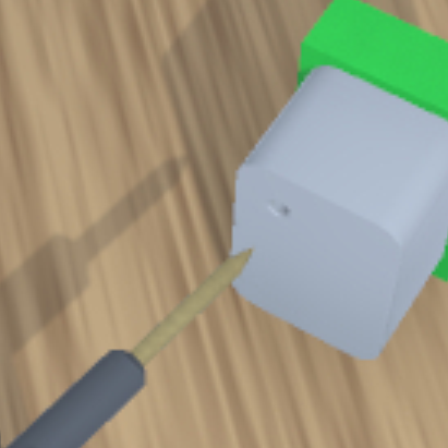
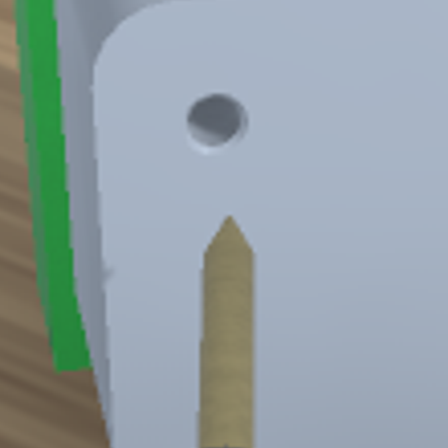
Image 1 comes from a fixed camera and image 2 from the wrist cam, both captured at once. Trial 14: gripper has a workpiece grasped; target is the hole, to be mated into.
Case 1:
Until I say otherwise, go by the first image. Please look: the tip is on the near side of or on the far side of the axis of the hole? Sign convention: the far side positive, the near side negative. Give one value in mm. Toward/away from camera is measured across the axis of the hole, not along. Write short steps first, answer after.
The first image: tip at (253, 248), hole at (277, 208)
The second image: tip at (229, 219), hole at (215, 124)
Let g be the gap along the axis, d the offset away from the first image's camera, and s the offset to the right in the first image
s ≈ 0.7 mm
In the first image it looks 10.0 mm out along the axis: 0.86 g + 0.52 d = 10.0
In the second image it looks -1.3 mm across the axis (right is positive): -0.53 d + 0.85 s = -1.3
Solving: g = 9.5 mm, d = 3.6 mm
Answer: 3.6
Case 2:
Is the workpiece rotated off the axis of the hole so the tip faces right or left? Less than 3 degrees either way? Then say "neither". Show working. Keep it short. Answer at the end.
Tip at (253, 248)
50 mm back along its center line: (91, 402)
If it were straight, that would be at (126, 425)
The difference has a component of 42.1 px left
At about 4.99 px/mm, that's 42.1 / 4.99 = 8.4 mm
Its tail end leans asin(8.4 / 50) = 10° that way, so its tip points right
Answer: right
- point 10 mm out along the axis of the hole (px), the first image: (254, 241)
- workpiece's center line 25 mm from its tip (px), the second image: (227, 389)
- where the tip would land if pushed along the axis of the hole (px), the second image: (211, 162)
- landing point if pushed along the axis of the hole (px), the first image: (275, 217)
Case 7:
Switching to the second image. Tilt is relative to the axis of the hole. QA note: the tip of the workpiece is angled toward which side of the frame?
Right
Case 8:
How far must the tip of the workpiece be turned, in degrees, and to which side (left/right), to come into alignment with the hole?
10 degrees, left
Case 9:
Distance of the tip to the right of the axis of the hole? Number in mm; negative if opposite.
-1.3
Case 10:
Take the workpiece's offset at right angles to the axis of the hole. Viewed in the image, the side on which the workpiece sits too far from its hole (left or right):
Left
